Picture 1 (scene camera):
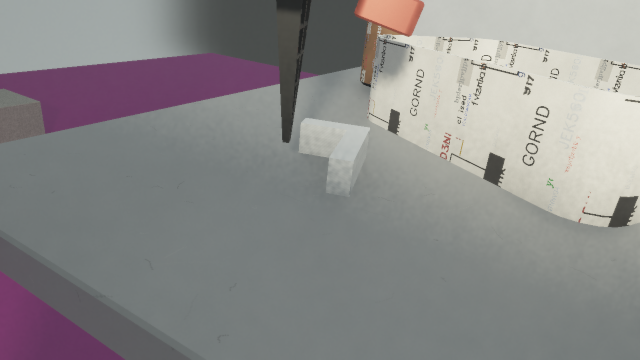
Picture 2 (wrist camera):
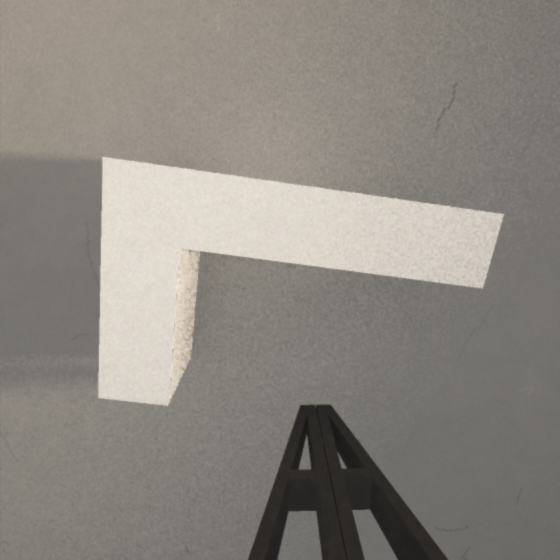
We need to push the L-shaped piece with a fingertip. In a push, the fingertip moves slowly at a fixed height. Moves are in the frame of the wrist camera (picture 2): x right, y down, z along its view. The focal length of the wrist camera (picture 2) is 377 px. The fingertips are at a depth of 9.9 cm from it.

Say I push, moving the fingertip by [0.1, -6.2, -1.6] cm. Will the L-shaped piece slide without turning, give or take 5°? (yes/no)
no

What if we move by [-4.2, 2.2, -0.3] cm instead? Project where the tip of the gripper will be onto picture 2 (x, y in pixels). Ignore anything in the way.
[150, 503]
